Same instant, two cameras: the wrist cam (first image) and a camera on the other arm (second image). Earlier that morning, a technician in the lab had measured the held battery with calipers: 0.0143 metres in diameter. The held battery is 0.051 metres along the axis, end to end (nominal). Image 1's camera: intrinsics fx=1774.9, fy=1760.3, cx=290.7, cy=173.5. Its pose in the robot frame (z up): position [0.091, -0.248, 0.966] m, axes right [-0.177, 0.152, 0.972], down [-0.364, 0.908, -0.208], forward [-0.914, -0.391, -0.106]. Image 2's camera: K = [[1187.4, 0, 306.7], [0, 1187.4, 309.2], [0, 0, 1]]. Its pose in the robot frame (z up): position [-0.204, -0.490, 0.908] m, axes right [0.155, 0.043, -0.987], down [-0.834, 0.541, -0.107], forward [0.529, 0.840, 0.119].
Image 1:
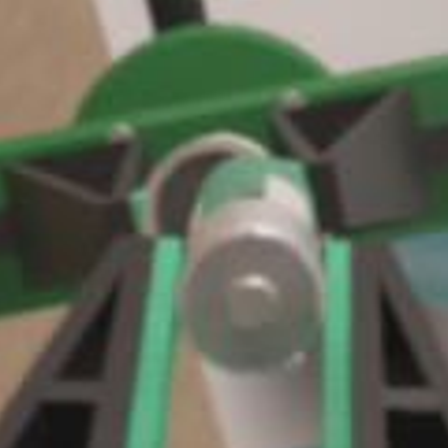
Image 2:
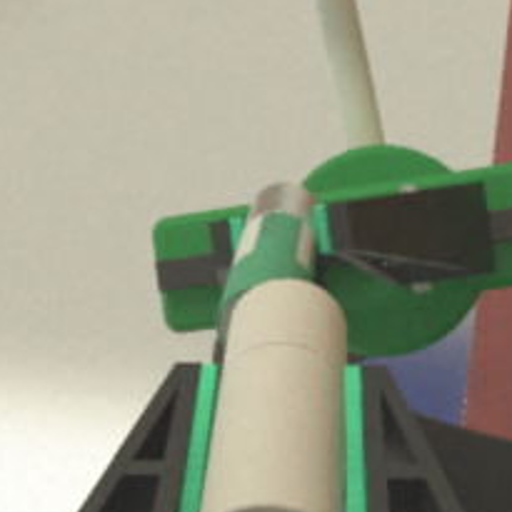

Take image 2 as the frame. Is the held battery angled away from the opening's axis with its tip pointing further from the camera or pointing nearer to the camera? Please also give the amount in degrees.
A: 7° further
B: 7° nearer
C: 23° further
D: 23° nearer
B
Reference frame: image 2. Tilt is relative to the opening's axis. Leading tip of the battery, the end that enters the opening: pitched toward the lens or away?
Toward the lens
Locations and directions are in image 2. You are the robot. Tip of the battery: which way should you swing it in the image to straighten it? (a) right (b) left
a
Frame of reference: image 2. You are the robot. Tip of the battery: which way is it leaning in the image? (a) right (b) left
b
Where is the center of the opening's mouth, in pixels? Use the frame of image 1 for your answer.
(216, 213)
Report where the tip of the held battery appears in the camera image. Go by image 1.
(254, 211)
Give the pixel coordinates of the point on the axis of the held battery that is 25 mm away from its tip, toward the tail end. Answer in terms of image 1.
(252, 250)
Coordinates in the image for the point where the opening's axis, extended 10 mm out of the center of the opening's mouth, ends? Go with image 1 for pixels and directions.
(215, 217)
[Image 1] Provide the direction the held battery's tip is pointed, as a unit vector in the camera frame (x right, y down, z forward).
[-0.02, -0.15, 0.99]
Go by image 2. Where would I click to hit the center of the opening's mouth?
(288, 328)
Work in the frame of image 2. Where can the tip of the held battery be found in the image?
(259, 327)
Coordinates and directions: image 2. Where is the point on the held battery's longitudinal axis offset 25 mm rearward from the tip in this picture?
(274, 265)
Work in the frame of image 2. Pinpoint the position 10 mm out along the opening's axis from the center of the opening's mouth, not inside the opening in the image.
(290, 295)
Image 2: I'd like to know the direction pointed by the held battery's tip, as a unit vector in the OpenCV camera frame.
[-0.07, 0.43, -0.90]
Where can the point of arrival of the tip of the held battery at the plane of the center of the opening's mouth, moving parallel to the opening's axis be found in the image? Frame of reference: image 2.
(259, 330)
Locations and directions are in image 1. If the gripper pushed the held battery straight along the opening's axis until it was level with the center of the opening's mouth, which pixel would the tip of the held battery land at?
(254, 210)
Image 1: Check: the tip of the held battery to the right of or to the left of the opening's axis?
right
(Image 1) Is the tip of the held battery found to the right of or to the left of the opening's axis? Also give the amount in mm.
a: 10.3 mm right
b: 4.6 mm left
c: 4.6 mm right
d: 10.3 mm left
c
